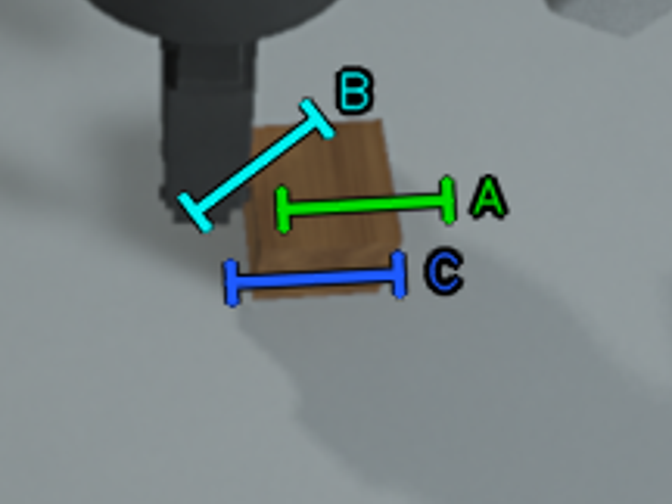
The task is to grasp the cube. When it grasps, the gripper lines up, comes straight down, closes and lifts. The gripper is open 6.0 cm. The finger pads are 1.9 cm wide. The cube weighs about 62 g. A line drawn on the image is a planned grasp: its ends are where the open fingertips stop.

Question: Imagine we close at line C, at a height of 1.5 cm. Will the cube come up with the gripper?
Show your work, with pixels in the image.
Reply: Open fingertips: [231, 282] and [398, 274]
Way in: clear.
The fingers overlap it by 3.2 cm from their tips.
Width at the pads: 4.6 cm
Once gripped, the pads press on it head-on.
Weight: about 62 g
Center of mass: [315, 212], 2.1 cm horizontally from the middle of where it's gripped
The pads can hold that.
Answer: Yes.
